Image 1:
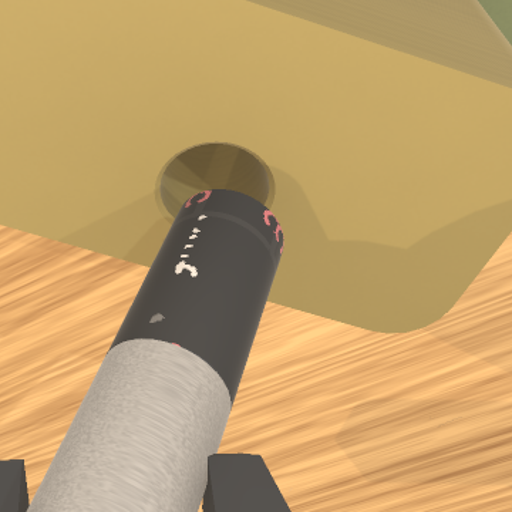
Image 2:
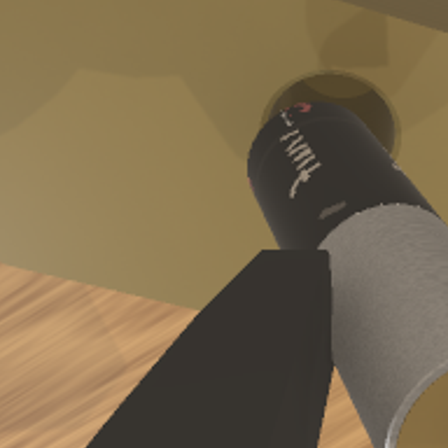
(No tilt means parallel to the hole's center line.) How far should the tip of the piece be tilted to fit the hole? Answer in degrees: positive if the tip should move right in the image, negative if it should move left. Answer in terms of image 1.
-17.4°
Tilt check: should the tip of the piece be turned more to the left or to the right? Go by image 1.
left
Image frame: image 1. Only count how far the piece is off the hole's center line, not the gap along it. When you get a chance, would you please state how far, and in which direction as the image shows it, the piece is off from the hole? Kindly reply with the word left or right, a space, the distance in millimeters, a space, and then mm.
right 2.0 mm
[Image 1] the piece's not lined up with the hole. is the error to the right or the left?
to the right
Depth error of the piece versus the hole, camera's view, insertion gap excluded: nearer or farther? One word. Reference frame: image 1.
farther
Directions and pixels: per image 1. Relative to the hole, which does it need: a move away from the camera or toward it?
toward
